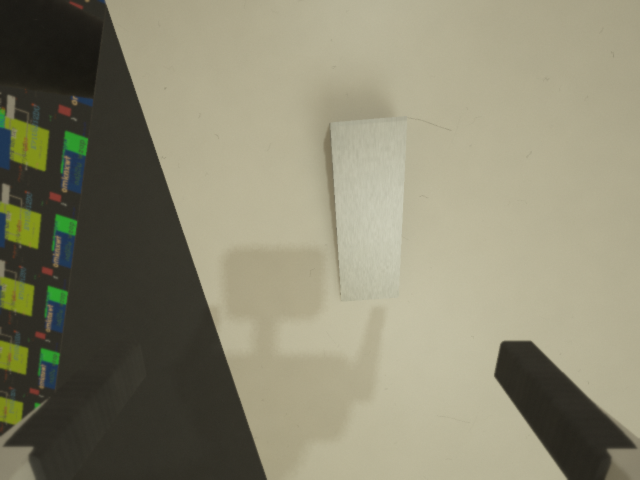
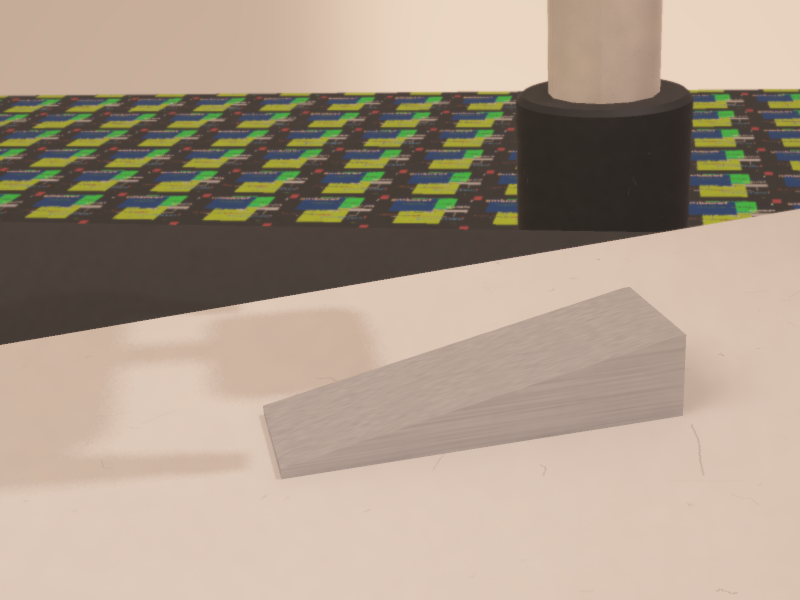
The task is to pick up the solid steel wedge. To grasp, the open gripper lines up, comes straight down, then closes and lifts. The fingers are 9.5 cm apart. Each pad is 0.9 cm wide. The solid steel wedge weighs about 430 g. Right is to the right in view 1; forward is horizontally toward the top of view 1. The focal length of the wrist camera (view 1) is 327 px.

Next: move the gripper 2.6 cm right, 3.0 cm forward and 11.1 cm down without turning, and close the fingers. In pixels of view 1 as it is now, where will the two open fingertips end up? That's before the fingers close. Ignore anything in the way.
[282, 185] and [451, 185]

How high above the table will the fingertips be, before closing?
0.7 cm

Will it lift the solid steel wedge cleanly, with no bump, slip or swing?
Yes.

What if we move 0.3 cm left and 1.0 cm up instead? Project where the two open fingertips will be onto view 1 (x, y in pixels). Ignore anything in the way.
[111, 384] and [505, 386]

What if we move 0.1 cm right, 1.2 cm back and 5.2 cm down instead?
[213, 300] and [433, 301]

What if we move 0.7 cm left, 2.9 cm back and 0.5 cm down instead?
[144, 424] and [449, 425]
